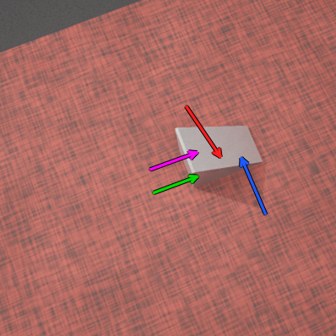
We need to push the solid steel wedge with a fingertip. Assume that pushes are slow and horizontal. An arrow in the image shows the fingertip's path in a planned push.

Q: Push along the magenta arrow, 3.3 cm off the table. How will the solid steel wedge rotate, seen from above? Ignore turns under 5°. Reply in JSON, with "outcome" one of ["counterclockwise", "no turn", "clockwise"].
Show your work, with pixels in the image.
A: The push goes from (150, 169) to (196, 152).
In the image, it goes mostly right.
The center of mass is at (211, 154). Projected to the push's height, it's at (212, 147).
The push's line passes through the center of mass.
Pushing right, through the center of mass, slides it with almost no turn.
Answer: {"outcome": "no turn"}
